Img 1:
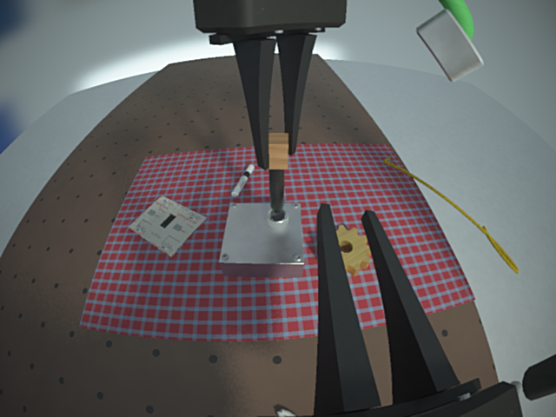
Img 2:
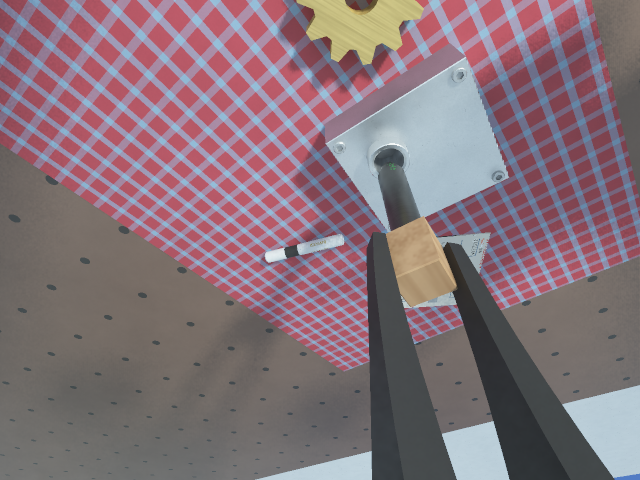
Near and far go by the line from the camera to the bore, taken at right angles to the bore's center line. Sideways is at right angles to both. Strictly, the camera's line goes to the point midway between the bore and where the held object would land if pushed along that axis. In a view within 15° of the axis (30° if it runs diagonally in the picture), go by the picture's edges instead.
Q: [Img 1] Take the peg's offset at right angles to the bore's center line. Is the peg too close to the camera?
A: No.
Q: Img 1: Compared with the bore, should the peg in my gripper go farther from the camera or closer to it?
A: It should go closer to the camera.
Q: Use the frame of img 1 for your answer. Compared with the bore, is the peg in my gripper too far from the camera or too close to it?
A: It's too far from the camera.
